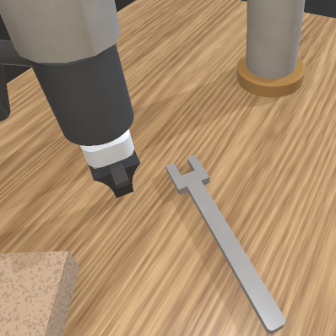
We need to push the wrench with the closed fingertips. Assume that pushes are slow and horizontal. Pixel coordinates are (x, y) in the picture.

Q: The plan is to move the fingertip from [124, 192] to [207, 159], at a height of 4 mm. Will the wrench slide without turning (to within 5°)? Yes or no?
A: No

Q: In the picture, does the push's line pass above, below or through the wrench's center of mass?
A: Above it

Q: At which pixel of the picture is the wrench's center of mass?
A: [216, 223]

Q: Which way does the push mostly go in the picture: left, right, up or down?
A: right
